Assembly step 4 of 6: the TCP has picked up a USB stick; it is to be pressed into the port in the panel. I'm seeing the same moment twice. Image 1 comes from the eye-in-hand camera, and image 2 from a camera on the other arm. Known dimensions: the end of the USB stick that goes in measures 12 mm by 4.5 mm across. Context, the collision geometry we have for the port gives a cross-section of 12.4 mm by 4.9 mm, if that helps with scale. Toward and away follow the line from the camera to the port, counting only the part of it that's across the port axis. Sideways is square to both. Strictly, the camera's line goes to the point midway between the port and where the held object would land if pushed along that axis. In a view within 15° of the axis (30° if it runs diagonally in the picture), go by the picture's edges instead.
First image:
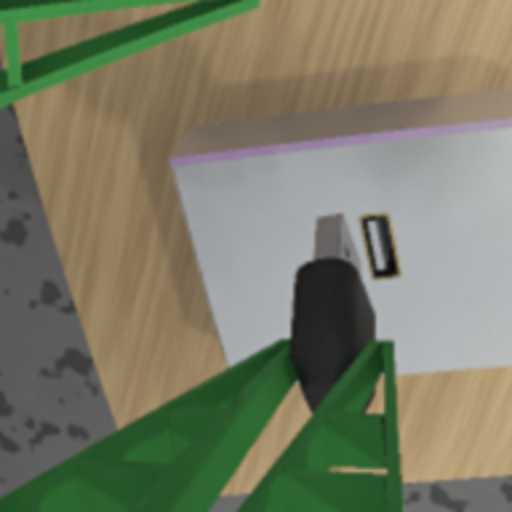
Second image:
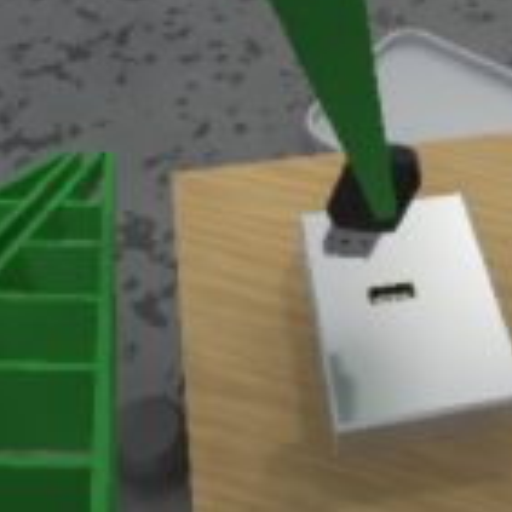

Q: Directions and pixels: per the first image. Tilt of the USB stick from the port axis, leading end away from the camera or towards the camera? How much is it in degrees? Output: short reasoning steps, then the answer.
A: If it were straight, the USB stick would be seen about 30° from end-on
It's seen about 46° from end-on
Its tail end leans 46 - 30 = 16° away from the camera, so its leading end points towards the camera
Final answer: towards, 16°
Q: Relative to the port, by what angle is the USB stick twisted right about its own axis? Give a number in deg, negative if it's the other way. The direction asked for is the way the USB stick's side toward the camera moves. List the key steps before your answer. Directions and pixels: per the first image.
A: Across its leading end, its midline runs from (325, 242) to (352, 237)
Matched to the port, that would run from (325, 241) to (352, 237)
So it's rolled about 1° left
Final answer: -1
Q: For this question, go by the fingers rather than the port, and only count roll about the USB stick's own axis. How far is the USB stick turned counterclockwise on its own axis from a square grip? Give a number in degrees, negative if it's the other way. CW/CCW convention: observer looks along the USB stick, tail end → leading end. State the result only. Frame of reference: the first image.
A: 4
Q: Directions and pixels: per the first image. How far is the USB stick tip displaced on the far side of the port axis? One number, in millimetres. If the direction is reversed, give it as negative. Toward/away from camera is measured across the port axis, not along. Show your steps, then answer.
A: The first image: leading end at (339, 239), port at (380, 246)
The second image: leading end at (345, 251), port at (391, 292)
Let g be the gap along the axis, d the offset away from the first image's camera, and s the offset to the right in the first image
s ≈ -7.0 mm
In the first image it looks 1.2 mm out along the axis: 0.49 g + 0.87 d + 0.03 s = 1.2
In the second image it looks 9.1 mm out along the axis: 0.56 g - 0.21 d + 0.8 s = 9.1
Solving: g = 22.2 mm, d = -10.9 mm
Final answer: -10.9
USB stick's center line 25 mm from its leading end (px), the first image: (333, 361)
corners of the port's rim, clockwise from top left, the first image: (360, 217), (387, 214), (399, 275), (374, 278)
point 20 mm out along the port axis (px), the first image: (360, 302)
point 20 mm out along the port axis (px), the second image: (395, 247)
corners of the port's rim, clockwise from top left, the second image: (367, 288), (412, 281), (416, 296), (370, 303)
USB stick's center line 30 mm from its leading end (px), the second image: (388, 163)
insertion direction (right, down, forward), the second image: [-0.02, 0.68, 0.74]
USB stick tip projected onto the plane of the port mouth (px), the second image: (344, 301)
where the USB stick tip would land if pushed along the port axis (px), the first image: (364, 181)
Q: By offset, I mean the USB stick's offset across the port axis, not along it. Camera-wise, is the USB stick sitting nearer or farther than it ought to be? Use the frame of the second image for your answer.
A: nearer
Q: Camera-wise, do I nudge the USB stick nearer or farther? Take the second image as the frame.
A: farther
